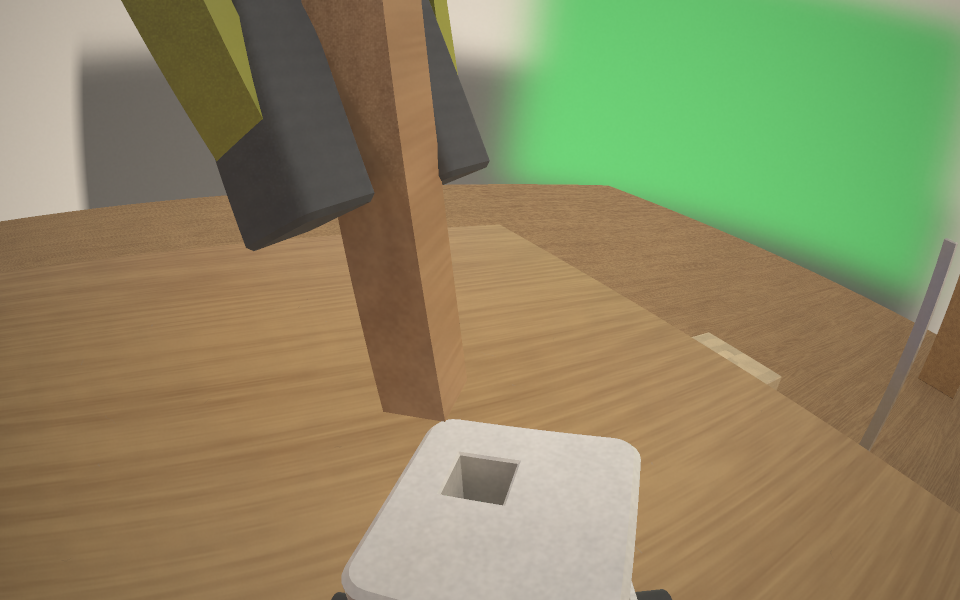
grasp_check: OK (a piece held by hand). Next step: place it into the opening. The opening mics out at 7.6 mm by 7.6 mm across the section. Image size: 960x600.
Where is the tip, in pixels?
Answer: (426, 397)
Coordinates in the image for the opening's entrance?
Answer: (480, 477)
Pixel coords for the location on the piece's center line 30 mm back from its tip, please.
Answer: (378, 117)
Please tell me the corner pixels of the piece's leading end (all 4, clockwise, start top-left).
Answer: (409, 373), (467, 381), (445, 423), (383, 413)
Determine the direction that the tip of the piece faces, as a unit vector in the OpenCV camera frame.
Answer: [0.08, 0.87, 0.49]
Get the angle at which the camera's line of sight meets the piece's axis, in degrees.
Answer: 51°
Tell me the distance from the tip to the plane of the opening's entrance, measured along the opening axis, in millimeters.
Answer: 12.2 mm
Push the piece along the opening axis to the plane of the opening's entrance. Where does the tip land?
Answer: (436, 479)
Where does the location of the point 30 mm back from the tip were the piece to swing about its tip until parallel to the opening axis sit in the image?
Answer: (401, 111)
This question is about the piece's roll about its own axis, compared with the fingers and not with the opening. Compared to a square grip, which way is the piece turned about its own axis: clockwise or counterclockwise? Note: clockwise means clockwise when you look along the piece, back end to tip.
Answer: Counterclockwise
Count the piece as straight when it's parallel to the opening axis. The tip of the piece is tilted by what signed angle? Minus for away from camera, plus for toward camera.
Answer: -6°
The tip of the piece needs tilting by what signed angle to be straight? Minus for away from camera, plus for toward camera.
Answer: +6°
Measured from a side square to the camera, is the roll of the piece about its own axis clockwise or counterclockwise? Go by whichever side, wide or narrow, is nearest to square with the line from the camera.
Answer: Clockwise
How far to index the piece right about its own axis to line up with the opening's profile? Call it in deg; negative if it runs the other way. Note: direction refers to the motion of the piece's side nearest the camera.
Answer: 2
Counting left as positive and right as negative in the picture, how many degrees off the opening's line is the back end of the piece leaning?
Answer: 3°
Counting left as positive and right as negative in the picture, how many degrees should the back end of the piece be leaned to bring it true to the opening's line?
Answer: -3°
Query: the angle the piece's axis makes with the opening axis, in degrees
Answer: 7°
